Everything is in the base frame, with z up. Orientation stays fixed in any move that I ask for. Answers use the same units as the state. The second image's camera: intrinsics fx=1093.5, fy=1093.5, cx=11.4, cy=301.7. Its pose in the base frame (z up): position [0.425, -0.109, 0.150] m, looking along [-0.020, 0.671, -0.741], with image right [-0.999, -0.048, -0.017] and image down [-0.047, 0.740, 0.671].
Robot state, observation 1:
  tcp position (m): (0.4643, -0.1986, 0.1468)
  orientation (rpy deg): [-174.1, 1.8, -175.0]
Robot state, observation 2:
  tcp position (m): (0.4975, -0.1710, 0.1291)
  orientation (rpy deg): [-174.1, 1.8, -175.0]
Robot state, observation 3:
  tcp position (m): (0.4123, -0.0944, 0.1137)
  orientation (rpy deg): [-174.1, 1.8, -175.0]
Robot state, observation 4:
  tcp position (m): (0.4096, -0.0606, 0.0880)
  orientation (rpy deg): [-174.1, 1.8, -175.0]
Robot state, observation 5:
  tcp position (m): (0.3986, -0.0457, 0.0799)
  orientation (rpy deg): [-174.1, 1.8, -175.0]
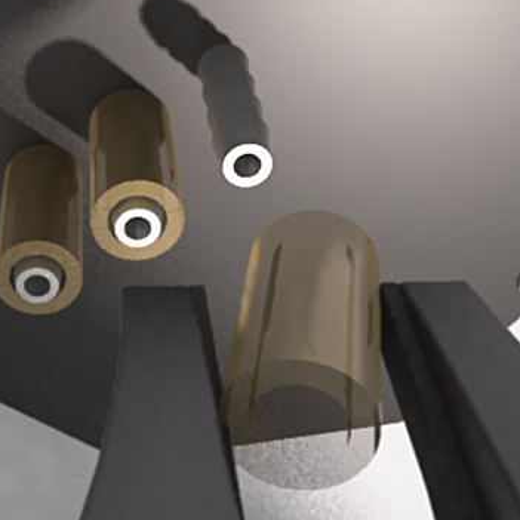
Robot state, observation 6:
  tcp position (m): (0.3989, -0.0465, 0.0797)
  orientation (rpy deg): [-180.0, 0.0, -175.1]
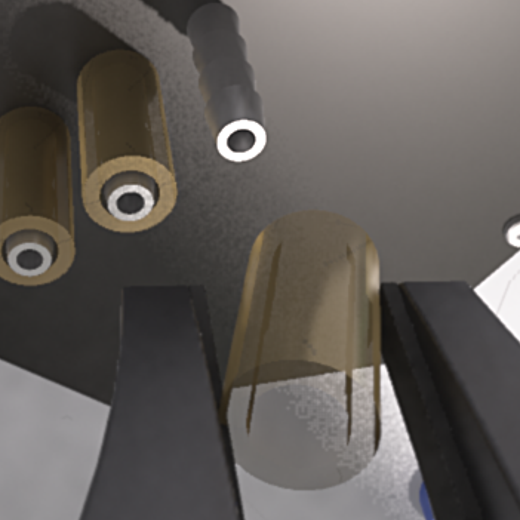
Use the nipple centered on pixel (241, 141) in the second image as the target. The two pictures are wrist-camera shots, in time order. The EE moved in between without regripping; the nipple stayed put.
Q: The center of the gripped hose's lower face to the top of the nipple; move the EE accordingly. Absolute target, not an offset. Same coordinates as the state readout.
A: (0.4003, -0.0403, 0.0501)

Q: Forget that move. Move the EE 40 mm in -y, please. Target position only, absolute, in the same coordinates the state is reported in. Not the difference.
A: (0.3989, -0.0865, 0.0797)

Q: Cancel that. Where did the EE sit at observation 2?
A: (0.4975, -0.1710, 0.1291)
